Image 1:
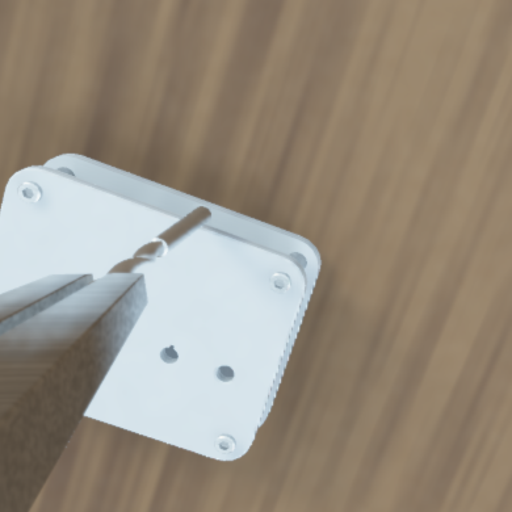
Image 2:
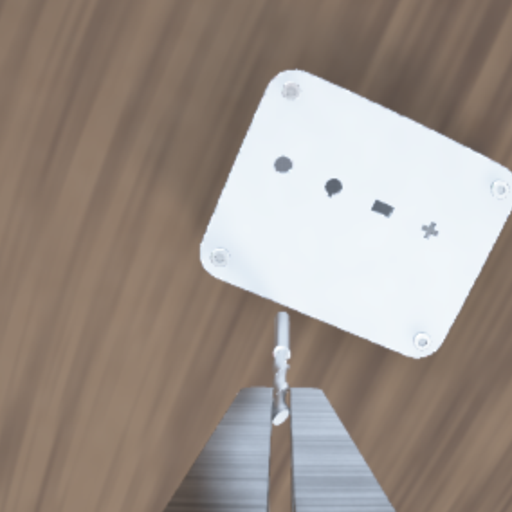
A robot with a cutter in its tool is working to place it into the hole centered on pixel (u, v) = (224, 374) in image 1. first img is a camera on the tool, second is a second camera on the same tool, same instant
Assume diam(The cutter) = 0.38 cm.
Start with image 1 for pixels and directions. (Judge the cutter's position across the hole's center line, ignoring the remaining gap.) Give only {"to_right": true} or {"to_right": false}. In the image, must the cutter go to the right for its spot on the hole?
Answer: {"to_right": true}

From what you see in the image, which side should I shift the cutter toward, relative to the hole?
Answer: The right

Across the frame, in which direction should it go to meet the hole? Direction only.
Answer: right

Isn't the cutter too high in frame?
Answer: Yes

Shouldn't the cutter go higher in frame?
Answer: No

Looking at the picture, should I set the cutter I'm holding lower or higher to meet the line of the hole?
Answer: lower
